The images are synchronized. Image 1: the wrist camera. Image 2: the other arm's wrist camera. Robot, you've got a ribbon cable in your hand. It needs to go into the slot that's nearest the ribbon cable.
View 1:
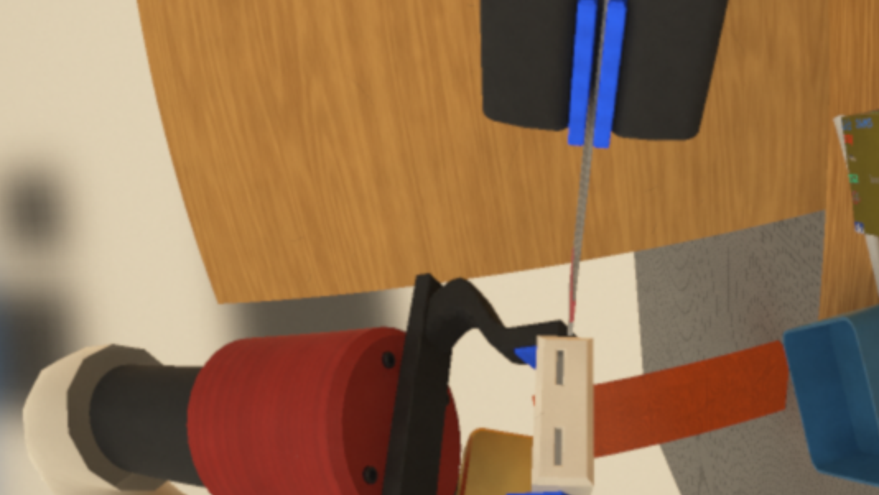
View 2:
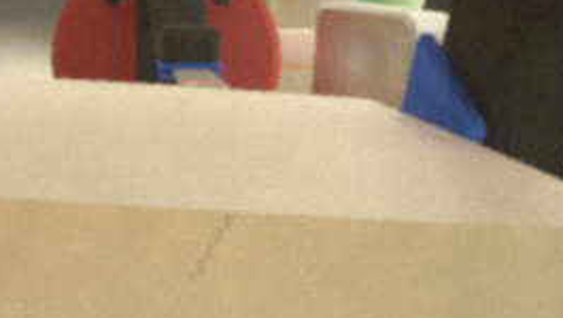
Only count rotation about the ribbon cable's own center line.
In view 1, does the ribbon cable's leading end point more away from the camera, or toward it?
Away

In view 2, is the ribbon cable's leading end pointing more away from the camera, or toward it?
Toward

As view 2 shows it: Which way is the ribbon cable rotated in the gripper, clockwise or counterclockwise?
Clockwise
